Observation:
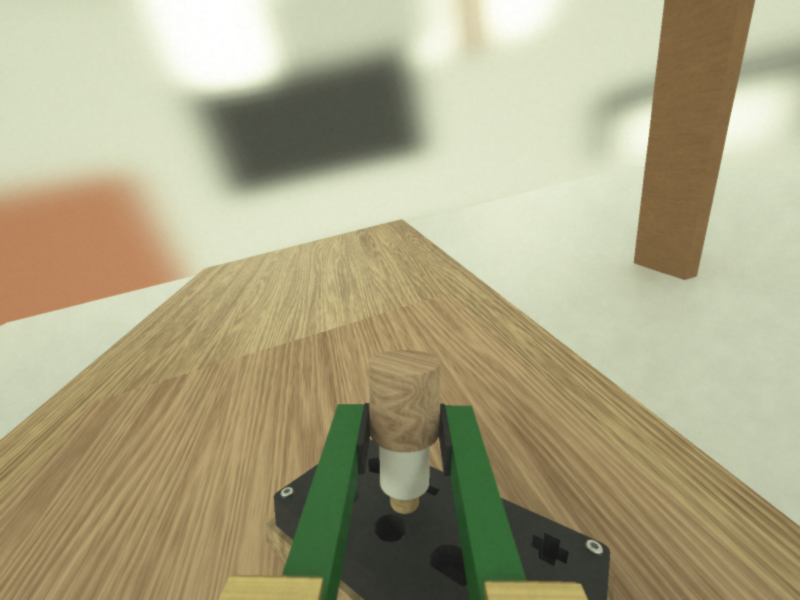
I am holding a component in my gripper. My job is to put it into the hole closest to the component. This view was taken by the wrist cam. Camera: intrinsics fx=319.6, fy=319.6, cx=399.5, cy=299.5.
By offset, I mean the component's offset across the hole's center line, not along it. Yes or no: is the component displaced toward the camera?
No
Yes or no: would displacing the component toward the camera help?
Yes
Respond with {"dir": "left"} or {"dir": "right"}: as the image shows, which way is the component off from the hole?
{"dir": "right"}
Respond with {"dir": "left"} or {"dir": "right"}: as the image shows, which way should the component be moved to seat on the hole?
{"dir": "left"}
